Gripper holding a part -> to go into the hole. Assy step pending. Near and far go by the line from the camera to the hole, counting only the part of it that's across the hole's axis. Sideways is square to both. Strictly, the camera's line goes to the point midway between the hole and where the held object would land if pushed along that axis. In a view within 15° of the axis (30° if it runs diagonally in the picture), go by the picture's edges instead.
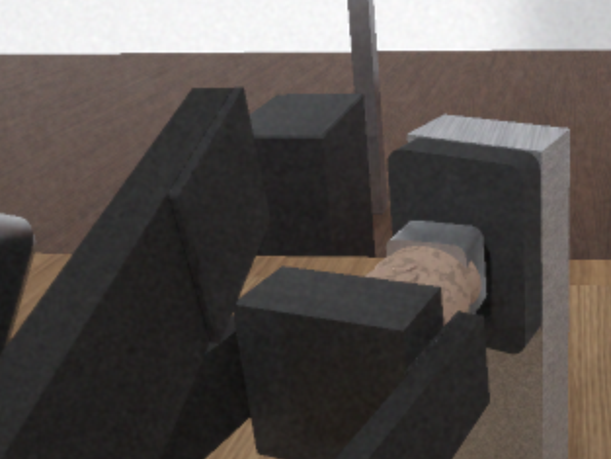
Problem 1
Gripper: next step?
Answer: Tilt the part's tail end 4° toward the top of the picture and 4° further from the camera, pivoting on its tip. Move the part 4.6 mm toward the bottom of the picture and 5.2 mm further from the camera. Then guide it straight in.

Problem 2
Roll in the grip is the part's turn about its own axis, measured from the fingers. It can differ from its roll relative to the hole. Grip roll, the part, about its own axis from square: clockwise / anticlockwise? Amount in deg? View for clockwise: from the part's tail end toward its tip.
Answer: 0°
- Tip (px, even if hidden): (447, 259)
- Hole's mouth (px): (451, 277)
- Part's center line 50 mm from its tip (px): (364, 352)
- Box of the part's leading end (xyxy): [409, 219, 486, 299]
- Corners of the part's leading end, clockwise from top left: (409, 219), (482, 226), (486, 299), (415, 289)
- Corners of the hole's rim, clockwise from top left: (412, 231), (488, 245), (490, 323), (417, 305)
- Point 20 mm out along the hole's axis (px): (417, 308)
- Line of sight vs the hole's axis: 40°
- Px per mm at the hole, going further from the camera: 2.6
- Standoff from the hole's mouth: 2.0 mm
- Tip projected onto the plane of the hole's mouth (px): (451, 256)
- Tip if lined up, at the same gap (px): (448, 280)
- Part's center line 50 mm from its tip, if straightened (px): (347, 347)
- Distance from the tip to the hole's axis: 6.9 mm
